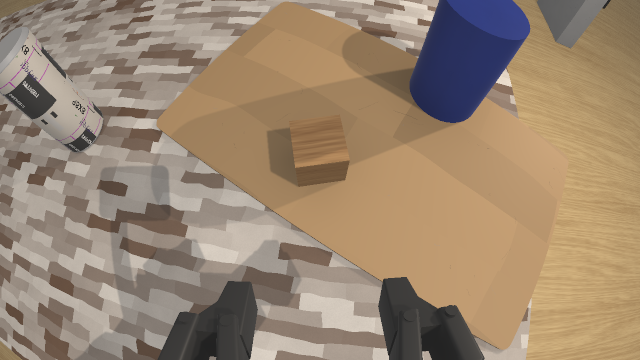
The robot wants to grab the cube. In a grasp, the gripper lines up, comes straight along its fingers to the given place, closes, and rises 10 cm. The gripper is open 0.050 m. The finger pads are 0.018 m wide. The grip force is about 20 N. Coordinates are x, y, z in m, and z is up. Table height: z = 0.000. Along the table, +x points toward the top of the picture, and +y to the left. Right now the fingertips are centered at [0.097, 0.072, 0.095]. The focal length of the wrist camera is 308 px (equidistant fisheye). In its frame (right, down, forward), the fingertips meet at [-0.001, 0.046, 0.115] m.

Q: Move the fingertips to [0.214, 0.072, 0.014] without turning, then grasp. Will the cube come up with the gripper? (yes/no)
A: yes

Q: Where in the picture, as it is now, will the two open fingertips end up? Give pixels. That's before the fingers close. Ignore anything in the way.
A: [285, 136] and [350, 134]

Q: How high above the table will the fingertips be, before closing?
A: 0.014 m

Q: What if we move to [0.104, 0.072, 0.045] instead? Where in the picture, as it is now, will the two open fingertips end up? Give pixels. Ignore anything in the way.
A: [273, 284] and [363, 282]

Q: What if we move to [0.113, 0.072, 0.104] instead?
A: [251, 255] and [383, 252]
